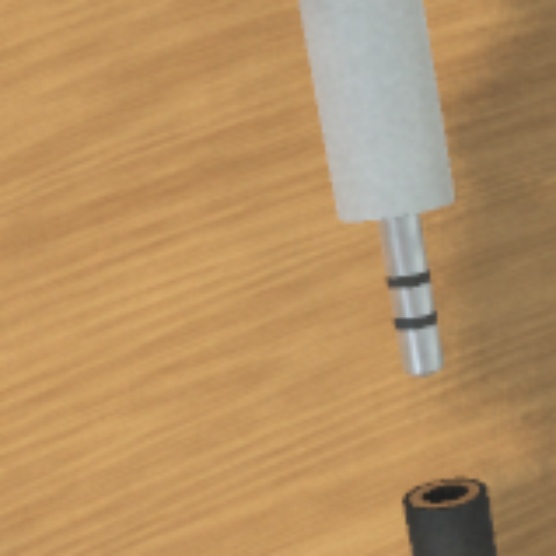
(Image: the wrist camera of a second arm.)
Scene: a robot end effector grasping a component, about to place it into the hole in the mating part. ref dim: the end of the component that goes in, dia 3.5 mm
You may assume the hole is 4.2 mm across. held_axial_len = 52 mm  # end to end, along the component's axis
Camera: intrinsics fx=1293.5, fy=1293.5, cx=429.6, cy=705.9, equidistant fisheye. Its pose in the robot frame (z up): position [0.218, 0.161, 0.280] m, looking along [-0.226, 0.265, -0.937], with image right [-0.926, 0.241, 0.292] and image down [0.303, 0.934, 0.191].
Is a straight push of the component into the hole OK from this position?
Yes. It's lined up and straight, so push it straight in.
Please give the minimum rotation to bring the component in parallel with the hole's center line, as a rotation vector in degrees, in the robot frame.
[0, 0, 0]
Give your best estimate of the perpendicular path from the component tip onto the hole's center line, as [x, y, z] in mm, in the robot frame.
[0.0, 0.0, 0.0]
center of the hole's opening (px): (444, 494)
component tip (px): (424, 373)
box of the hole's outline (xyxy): [420, 484, 468, 503]
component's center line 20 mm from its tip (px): (384, 135)
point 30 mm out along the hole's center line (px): (386, 147)
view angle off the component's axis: 75 degrees
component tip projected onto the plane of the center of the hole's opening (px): (444, 494)
